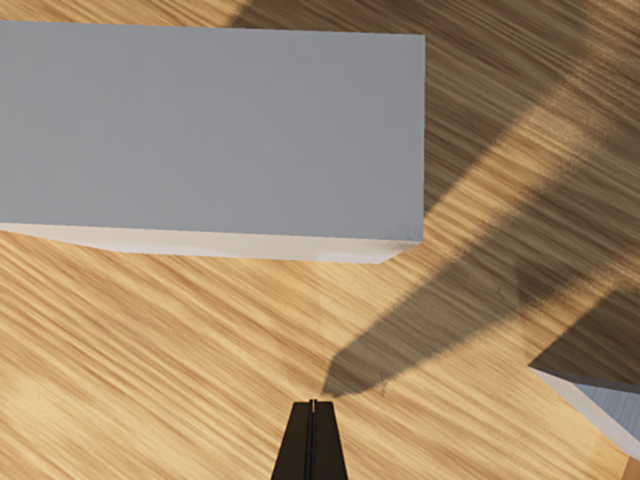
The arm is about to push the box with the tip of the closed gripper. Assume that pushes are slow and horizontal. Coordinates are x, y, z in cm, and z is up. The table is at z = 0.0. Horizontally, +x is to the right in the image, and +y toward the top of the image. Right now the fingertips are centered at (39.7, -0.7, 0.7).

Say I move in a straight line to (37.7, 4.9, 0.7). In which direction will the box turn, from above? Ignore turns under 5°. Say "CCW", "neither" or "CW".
neither
